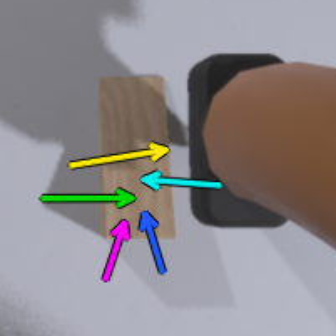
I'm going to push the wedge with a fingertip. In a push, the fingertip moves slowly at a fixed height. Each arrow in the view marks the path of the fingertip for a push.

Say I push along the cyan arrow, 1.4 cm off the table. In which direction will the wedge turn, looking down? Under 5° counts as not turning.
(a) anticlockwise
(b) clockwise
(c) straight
c
